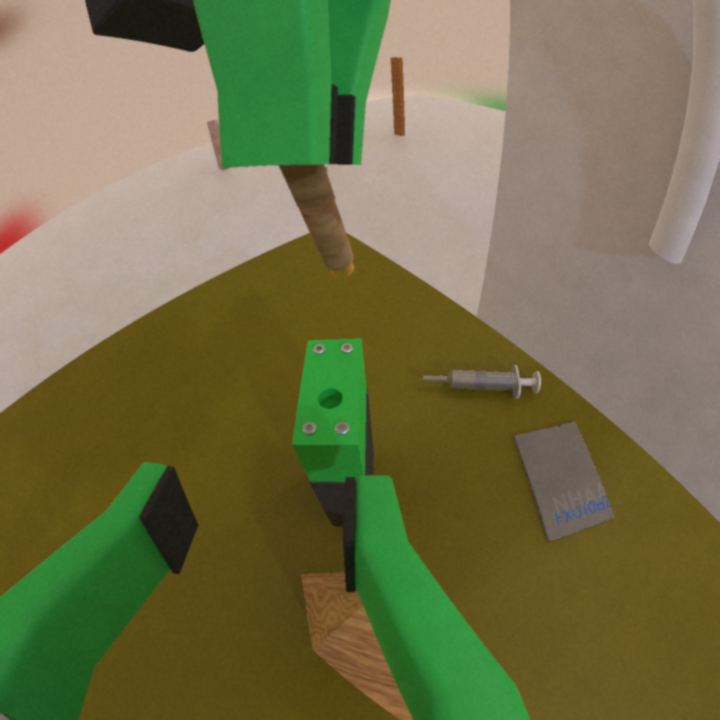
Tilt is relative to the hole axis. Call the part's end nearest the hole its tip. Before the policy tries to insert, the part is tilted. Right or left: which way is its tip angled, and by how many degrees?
Right, 9 degrees

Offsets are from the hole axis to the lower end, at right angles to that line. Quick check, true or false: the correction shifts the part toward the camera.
True

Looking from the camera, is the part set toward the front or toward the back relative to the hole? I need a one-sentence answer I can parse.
It is set toward the back.

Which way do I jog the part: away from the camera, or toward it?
toward

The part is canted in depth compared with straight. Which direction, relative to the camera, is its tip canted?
Away from the camera

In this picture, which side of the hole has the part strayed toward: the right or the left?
It has strayed toward the right.

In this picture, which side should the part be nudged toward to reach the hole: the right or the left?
It should be nudged toward the left.

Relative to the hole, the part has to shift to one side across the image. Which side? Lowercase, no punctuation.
left
